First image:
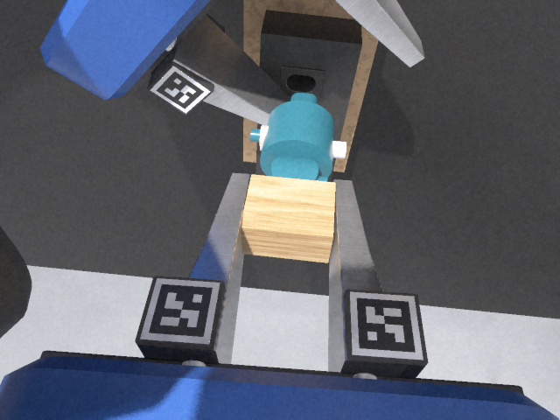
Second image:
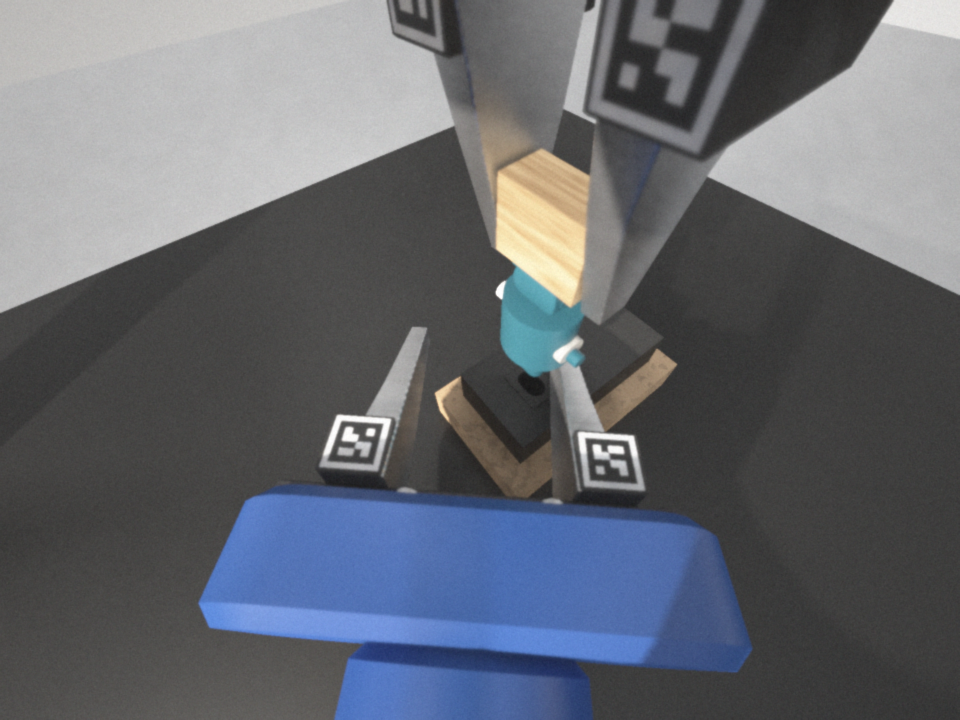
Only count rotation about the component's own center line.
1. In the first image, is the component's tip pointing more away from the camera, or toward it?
Away
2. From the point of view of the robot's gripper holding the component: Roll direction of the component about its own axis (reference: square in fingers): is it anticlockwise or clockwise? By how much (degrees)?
0.0°
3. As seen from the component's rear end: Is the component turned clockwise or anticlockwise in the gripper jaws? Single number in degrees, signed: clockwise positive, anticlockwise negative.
0.0
